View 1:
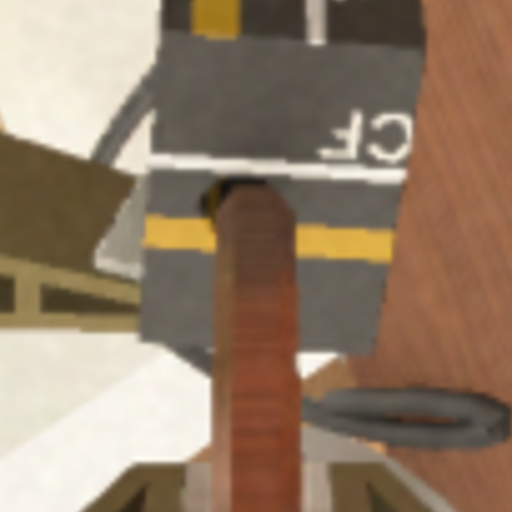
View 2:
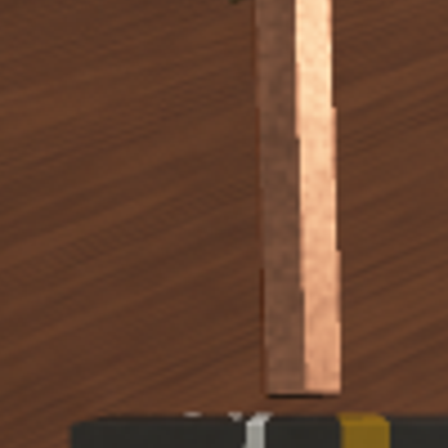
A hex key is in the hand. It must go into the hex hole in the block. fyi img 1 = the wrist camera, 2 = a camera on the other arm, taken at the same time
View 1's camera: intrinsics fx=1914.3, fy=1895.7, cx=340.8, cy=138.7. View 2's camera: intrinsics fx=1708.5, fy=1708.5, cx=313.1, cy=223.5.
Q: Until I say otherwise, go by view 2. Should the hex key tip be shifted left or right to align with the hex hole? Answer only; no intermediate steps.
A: Right
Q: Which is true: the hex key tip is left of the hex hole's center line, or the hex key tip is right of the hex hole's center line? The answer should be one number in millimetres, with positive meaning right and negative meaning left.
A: -1.5
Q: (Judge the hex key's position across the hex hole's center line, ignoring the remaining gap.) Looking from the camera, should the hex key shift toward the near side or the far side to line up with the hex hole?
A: Near side
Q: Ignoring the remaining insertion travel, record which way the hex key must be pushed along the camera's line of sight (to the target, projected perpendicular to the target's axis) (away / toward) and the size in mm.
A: Toward, 1.4 mm
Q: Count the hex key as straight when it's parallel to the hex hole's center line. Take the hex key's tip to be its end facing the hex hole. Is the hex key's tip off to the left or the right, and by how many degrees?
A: The right, 2°
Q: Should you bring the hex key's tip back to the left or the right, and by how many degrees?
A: The left, 2°
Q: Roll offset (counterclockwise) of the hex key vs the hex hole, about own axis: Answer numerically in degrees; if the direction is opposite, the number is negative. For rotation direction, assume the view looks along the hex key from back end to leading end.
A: 7
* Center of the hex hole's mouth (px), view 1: (240, 207)
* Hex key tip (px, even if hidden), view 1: (255, 210)
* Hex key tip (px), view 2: (302, 397)
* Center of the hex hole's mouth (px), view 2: (318, 420)
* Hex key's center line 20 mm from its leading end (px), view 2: (295, 182)
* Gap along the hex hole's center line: 2.0 mm
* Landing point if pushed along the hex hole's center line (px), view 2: (302, 419)
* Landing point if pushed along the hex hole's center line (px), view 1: (255, 197)
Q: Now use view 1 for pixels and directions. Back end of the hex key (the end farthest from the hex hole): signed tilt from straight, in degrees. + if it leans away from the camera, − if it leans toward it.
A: -2°
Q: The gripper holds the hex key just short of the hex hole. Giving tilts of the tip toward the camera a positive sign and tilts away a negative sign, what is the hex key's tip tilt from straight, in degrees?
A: -2°
